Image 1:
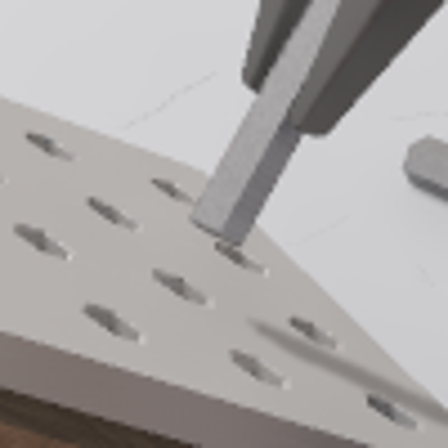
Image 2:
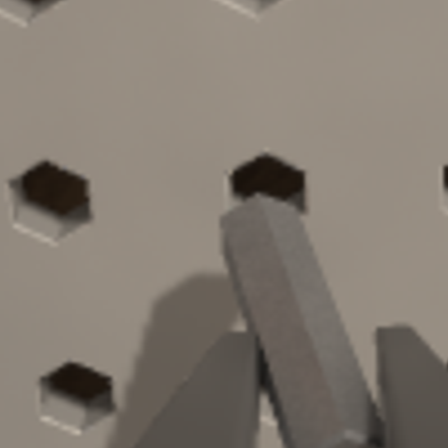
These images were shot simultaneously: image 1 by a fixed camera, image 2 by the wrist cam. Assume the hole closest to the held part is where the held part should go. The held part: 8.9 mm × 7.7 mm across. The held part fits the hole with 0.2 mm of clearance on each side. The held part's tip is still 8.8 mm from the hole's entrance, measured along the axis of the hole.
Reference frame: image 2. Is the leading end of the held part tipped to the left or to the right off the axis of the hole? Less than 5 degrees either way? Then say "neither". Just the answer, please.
Left
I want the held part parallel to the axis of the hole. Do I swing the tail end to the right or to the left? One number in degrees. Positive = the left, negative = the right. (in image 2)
13.1
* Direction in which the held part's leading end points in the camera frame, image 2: [-0.25, -0.60, 0.76]
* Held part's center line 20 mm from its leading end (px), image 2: (301, 349)
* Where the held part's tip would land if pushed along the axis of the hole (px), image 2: (260, 191)
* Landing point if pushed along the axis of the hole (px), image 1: (183, 289)
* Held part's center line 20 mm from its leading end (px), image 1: (284, 107)
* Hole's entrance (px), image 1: (183, 288)
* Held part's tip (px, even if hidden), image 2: (258, 227)
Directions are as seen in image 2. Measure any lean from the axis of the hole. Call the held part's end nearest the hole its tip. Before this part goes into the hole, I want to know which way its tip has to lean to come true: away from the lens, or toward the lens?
Away from the lens
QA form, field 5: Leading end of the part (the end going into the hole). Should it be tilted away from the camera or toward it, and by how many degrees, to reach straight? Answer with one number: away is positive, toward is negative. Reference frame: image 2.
8.4°
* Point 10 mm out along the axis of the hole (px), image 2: (264, 236)
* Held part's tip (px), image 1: (213, 235)
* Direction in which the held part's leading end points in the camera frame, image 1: [-0.49, 0.87, -0.07]
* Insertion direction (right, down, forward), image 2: [-0.03, -0.48, 0.88]
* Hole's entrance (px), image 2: (266, 195)
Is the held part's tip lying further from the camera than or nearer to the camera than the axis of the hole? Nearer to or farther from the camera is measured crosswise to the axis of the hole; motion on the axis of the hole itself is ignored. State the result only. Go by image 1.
Nearer
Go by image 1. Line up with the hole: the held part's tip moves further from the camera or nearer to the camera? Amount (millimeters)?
1 mm further
